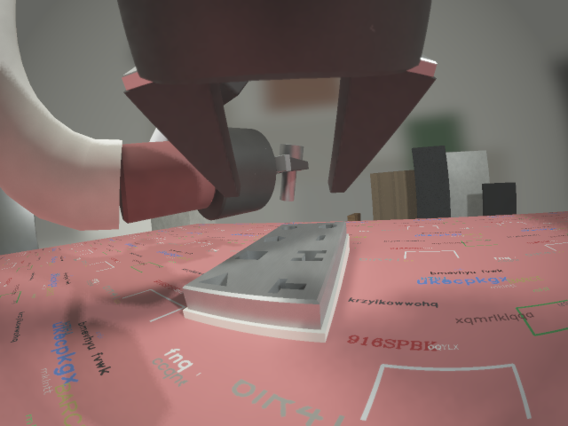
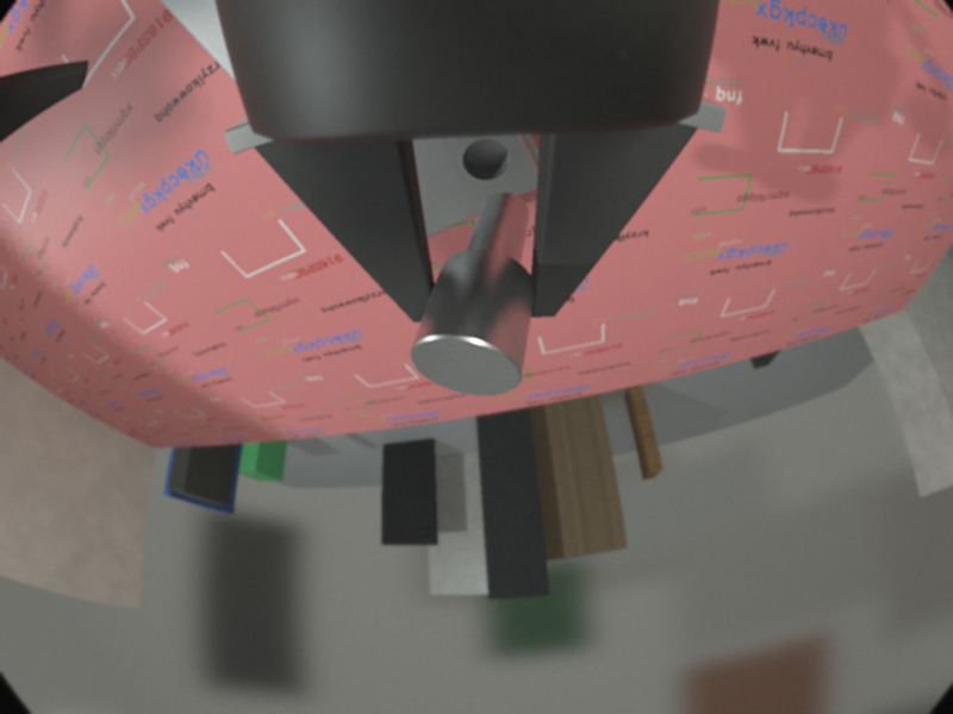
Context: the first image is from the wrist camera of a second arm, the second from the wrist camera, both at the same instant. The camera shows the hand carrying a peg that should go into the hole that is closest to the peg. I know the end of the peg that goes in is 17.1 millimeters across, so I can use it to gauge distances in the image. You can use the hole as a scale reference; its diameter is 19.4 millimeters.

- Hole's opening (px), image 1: [289, 227]
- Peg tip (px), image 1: [286, 199]
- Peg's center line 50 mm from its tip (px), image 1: [290, 157]
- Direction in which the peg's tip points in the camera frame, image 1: [-0.09, 0.96, 0.25]
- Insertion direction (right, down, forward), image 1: [0.11, 0.99, 0.13]
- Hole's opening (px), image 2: [486, 160]
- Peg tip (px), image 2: [505, 212]
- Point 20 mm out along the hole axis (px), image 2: [488, 181]
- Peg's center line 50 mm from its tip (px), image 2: [476, 323]
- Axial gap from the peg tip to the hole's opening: 32.1 mm
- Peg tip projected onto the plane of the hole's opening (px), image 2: [499, 173]
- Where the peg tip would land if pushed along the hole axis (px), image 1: [289, 226]
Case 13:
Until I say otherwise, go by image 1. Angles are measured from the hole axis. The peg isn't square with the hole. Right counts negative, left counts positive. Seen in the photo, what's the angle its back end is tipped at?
-11°
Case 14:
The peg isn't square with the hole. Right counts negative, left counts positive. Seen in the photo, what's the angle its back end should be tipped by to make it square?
11°
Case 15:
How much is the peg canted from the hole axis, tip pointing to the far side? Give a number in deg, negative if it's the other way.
+7
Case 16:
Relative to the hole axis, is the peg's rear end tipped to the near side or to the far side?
Near side
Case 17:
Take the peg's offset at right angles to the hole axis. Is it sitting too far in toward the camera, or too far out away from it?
Too far out away from it
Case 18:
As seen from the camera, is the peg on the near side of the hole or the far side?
far
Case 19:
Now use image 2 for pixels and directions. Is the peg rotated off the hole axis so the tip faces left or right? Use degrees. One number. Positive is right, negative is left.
+13
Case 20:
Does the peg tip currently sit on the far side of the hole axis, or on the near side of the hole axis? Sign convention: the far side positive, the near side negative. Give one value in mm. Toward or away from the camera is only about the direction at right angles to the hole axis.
+7.1
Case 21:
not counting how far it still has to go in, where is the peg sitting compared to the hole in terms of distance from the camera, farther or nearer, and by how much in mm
farther, 7.1 mm
